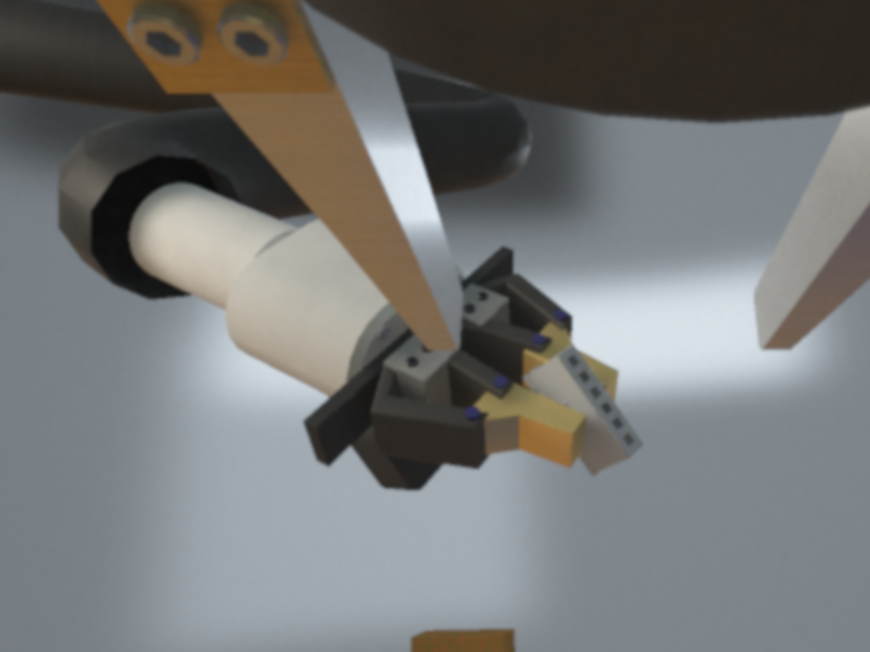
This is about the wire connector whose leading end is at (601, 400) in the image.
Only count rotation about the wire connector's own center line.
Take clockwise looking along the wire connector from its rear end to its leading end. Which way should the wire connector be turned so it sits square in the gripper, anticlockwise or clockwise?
Clockwise
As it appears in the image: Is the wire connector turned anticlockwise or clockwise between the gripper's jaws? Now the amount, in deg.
Clockwise, 12°
